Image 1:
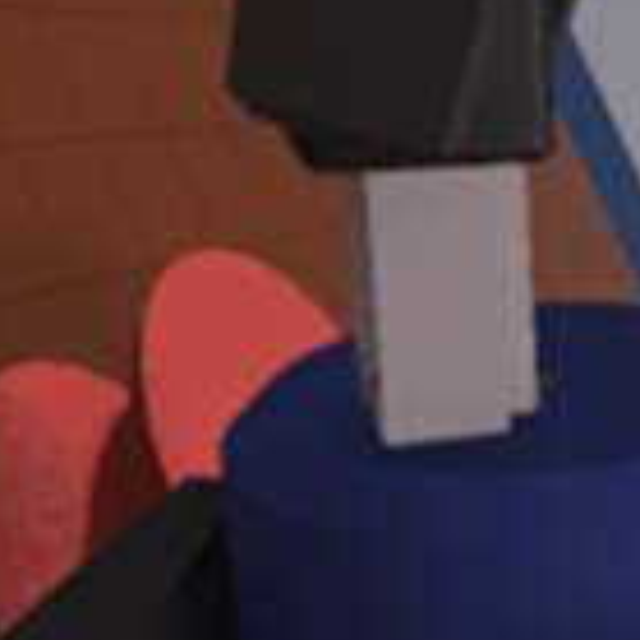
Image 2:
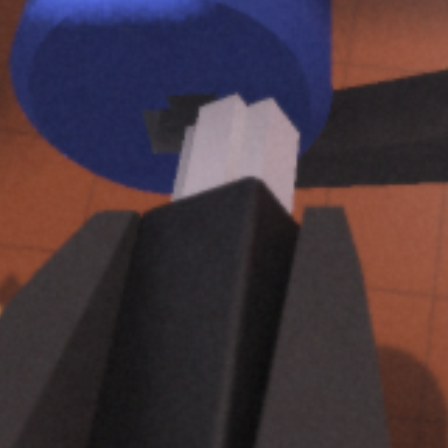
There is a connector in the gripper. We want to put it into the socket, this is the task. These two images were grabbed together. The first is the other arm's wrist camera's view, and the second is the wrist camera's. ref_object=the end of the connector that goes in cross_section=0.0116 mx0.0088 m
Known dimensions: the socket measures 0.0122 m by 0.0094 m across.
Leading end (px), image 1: (431, 411)
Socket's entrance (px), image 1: (453, 387)
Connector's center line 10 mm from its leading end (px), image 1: (420, 239)
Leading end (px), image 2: (243, 129)
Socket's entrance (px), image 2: (199, 129)
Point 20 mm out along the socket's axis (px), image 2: (182, 262)
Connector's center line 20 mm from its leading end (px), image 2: (222, 262)
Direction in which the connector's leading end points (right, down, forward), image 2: [-0.02, -0.69, 0.72]
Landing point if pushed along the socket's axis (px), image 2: (243, 126)
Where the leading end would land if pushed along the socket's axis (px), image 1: (432, 418)
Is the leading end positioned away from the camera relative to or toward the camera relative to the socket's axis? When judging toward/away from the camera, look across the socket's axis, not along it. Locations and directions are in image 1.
Toward
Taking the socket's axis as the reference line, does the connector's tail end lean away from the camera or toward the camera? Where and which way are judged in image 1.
Away
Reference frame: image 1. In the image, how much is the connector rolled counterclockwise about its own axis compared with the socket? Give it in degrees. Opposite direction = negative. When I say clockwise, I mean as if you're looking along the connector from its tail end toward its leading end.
23
